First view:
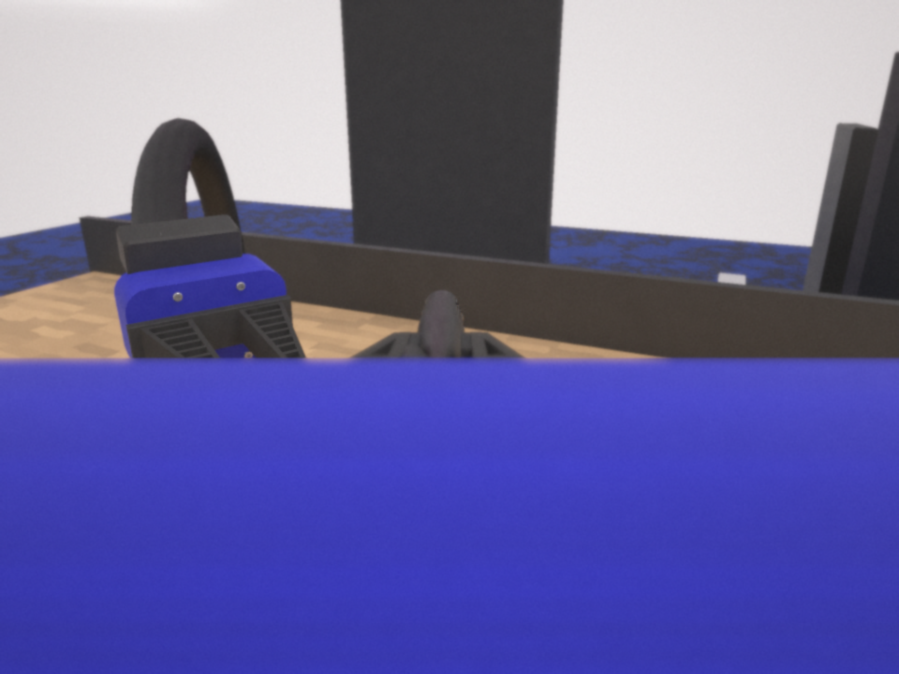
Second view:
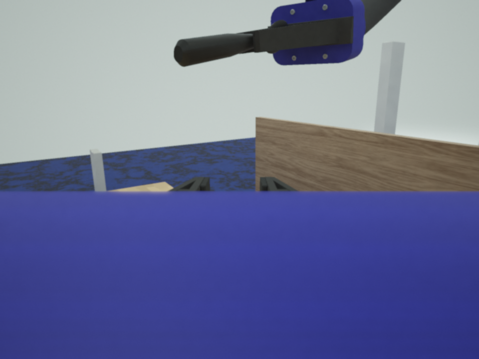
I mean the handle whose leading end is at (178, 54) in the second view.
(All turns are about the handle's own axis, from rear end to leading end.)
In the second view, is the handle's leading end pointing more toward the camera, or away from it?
Toward
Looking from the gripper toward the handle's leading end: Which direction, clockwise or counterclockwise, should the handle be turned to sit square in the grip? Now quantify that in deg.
Clockwise, 20°
